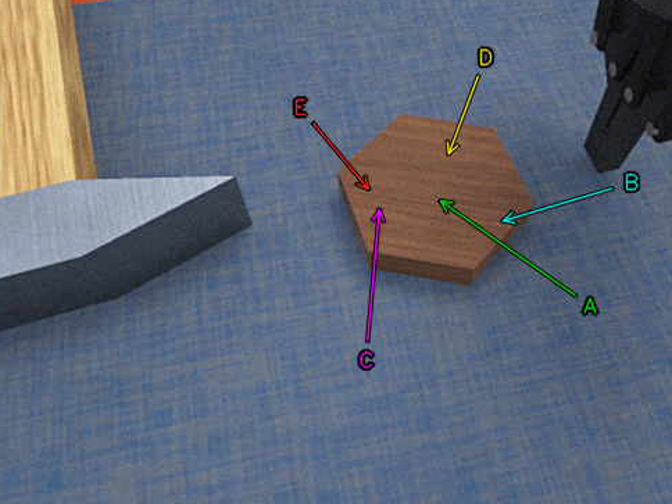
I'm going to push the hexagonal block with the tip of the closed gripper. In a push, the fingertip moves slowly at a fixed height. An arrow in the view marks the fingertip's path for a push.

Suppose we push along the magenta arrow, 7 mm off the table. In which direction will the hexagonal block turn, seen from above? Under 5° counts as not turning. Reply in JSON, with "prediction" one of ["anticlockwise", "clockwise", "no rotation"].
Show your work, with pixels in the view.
The push goes from (367, 341) to (379, 209).
In the view, it goes mostly up.
The center of mass is at (433, 196).
The push's line passes left of the center of mass.
Pushing up, left of the center of mass, turns it clockwise.
Answer: {"prediction": "clockwise"}
